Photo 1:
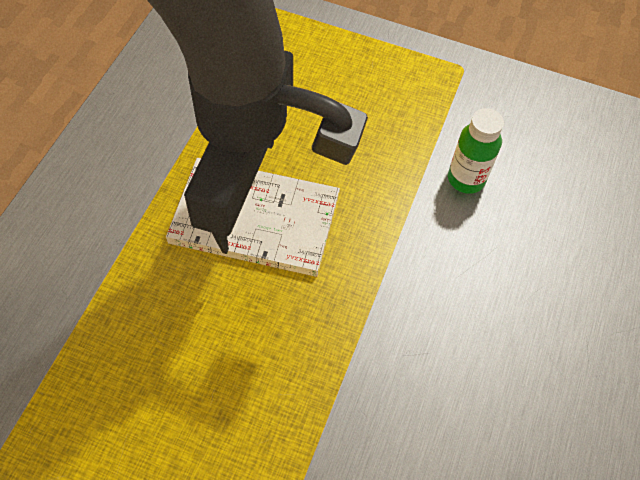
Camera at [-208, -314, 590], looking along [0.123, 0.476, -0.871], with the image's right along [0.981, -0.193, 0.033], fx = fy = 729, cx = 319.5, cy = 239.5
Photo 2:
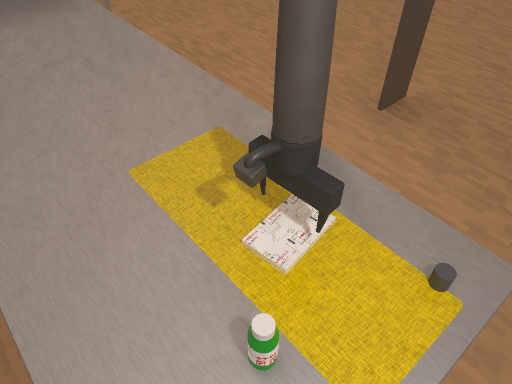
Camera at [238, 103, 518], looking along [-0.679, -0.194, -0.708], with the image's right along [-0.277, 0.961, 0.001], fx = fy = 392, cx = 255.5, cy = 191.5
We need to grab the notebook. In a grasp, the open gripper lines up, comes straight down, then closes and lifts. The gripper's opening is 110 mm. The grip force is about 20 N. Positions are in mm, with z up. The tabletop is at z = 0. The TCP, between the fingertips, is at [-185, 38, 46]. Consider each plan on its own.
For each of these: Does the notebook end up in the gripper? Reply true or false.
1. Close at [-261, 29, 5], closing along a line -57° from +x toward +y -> false
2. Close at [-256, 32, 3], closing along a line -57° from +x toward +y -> false
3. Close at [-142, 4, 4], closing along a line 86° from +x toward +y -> false
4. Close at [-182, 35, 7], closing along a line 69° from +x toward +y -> true
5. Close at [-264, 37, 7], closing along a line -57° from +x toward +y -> false
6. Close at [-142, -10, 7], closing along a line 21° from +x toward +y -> false
